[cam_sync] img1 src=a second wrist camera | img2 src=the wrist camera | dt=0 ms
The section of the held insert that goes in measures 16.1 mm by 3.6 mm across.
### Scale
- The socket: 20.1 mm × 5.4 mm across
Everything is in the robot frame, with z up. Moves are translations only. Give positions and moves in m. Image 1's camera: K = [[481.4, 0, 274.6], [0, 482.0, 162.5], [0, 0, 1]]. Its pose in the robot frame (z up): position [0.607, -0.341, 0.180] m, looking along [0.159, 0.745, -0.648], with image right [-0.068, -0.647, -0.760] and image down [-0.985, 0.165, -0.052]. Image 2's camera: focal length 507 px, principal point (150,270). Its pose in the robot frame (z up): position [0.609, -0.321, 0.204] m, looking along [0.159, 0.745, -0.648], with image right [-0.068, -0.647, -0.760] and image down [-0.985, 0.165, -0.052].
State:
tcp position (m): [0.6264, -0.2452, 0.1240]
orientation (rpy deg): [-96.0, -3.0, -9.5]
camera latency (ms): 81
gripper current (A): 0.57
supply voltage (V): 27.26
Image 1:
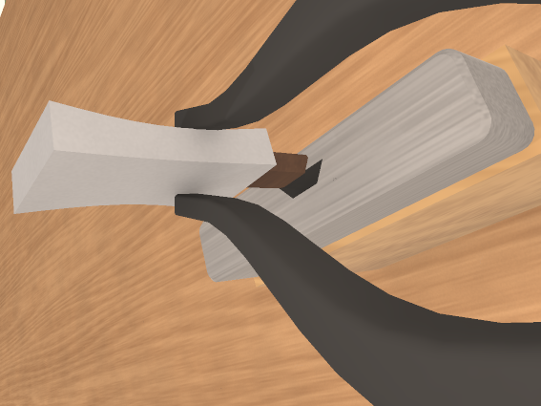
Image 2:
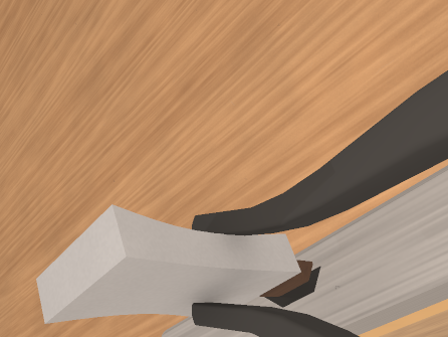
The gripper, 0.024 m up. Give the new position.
[0.6264, -0.2452, 0.1480]
